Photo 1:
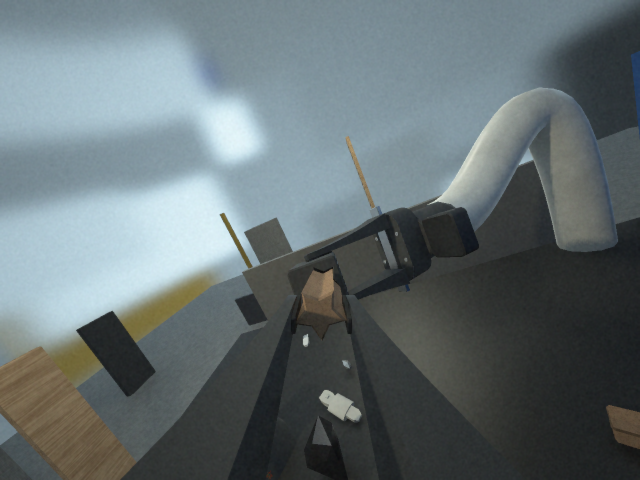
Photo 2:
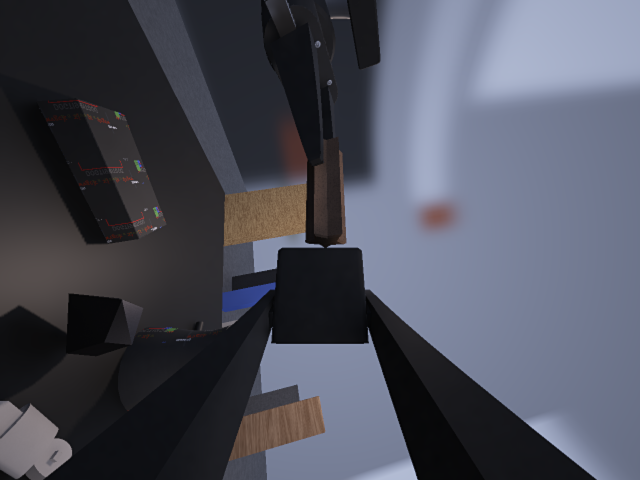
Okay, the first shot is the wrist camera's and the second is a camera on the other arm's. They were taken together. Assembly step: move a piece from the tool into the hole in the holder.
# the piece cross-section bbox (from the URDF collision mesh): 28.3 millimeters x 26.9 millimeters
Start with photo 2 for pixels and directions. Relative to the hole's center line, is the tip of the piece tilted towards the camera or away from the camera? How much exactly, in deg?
0°

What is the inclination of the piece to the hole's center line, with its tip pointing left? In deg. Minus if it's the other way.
0

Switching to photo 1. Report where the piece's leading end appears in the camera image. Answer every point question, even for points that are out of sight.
(323, 282)

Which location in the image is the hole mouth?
(324, 280)

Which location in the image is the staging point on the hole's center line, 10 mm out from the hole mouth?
(323, 282)

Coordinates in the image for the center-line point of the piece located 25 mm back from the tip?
(323, 289)

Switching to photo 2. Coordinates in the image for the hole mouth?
(326, 255)

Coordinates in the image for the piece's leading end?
(326, 242)

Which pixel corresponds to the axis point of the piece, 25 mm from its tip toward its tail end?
(326, 208)

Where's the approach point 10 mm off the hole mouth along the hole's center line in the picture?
(326, 240)

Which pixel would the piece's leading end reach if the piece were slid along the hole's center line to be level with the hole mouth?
(326, 255)

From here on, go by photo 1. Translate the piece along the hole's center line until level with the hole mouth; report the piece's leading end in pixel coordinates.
(324, 280)
